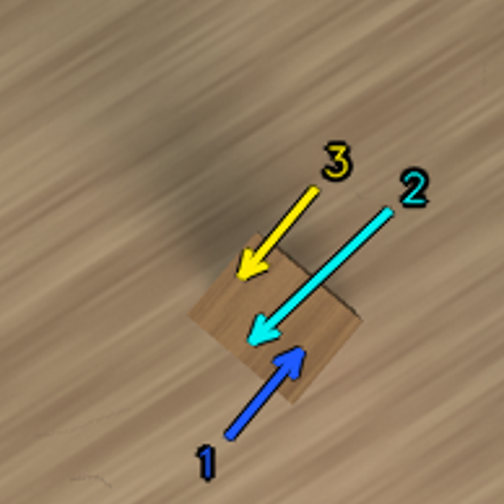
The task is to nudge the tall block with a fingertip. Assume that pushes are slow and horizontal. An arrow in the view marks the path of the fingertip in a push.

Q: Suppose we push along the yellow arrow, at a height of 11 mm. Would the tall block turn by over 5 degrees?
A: Yes
